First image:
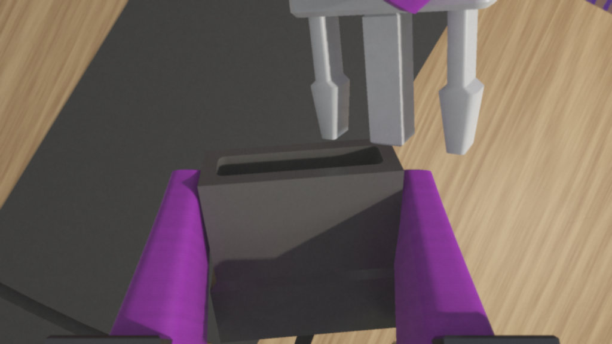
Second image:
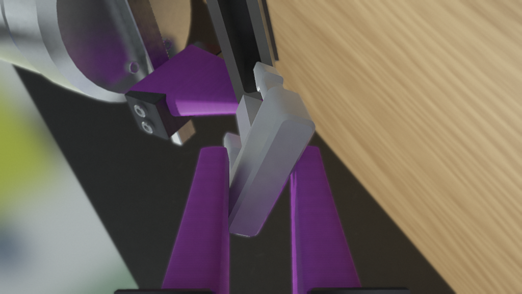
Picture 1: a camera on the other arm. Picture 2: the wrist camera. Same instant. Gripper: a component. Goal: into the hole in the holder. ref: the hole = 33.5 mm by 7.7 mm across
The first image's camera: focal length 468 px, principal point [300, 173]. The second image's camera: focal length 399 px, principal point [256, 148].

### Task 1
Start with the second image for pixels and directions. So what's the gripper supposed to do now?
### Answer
Tilt the component's back end 6° to the left and 5° away from the viewer, pivoting on its leading end. Twist it 37° anticlockwise, as seen from its back end. Shift the component 1.3 mm to the left and 18.5 mm toward the viewer. Then slide it straight in.
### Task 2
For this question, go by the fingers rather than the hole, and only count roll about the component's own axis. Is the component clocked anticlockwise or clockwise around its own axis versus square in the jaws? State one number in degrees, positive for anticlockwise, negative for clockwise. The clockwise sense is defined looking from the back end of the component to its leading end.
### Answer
-23
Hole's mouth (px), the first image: [299, 160]
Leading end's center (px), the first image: [392, 139]
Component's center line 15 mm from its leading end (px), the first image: [389, 62]
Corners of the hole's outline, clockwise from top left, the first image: [218, 156], [376, 145], [384, 163], [215, 176]
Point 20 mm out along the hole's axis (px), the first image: [293, 65]
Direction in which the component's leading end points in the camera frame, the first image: [0.12, 0.90, 0.42]
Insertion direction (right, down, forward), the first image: [0.05, 0.85, 0.53]
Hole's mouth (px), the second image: [243, 44]
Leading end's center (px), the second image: [248, 105]
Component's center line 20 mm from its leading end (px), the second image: [256, 138]
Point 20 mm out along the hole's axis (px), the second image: [243, 77]
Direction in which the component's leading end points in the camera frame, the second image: [-0.13, -0.55, 0.83]
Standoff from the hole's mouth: 4.8 mm
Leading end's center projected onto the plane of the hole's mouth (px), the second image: [248, 97]
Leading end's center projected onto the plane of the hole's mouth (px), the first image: [391, 161]
